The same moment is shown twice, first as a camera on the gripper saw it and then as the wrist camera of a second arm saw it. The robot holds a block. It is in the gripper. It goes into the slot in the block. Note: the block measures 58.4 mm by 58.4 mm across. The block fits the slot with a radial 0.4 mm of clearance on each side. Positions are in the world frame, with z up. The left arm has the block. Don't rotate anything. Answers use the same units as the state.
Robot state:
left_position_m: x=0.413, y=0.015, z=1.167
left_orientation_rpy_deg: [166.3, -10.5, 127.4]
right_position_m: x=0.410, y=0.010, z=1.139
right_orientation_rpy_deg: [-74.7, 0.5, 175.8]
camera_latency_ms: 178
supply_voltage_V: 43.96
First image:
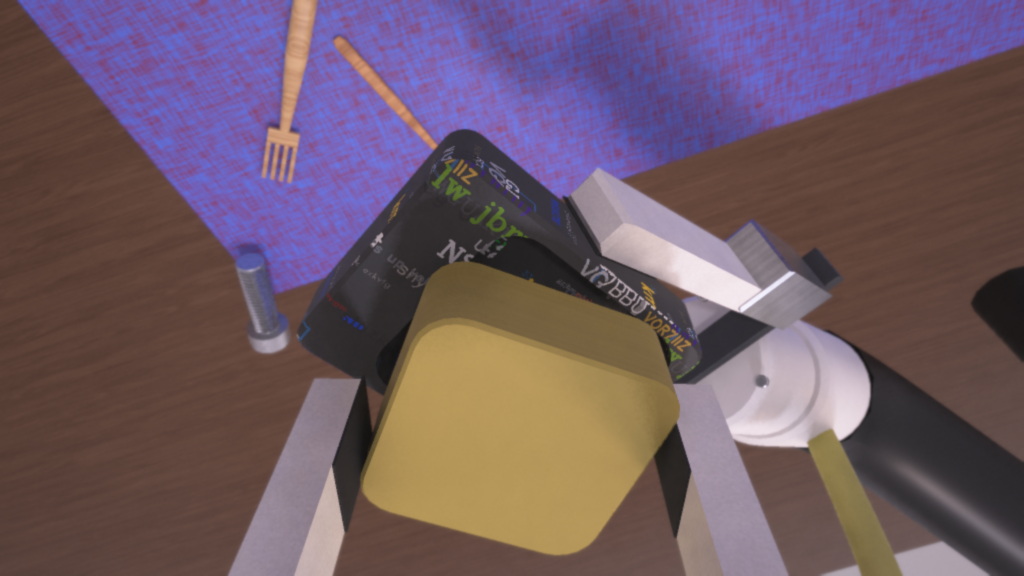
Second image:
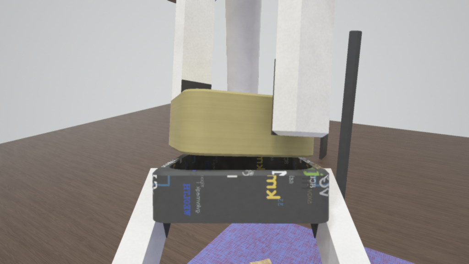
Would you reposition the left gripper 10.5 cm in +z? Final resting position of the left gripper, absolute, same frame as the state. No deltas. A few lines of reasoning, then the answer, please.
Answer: Now at x=0.413, y=0.015, z=1.167
Move by x=0.000, y=0.000, z=0.105
x: 0.413 + 0.000 = 0.413
y: 0.015 + 0.000 = 0.015
z: 1.167 + 0.105 = 1.272
Final answer: x=0.413, y=0.015, z=1.272
